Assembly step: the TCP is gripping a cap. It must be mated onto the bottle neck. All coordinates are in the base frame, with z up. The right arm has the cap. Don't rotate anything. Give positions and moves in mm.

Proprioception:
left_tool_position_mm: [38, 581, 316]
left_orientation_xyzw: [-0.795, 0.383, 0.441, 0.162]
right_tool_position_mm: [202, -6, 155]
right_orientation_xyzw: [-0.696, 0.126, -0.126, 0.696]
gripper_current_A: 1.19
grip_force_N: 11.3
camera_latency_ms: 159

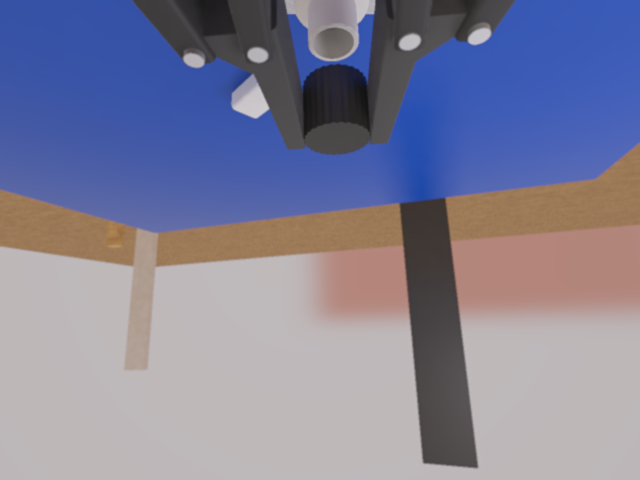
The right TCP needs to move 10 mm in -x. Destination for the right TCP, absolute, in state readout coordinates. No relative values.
[192, -6, 155]

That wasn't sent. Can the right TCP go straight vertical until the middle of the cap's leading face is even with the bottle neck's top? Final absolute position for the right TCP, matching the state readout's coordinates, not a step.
[202, -6, 136]
